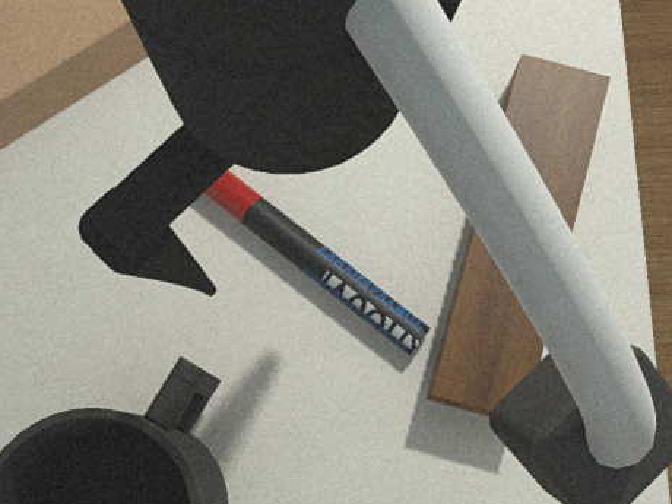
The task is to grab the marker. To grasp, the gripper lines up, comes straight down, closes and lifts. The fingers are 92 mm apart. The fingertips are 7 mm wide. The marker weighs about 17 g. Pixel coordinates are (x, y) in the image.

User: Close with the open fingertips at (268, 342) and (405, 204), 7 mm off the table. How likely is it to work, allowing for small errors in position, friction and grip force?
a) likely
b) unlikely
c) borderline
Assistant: a
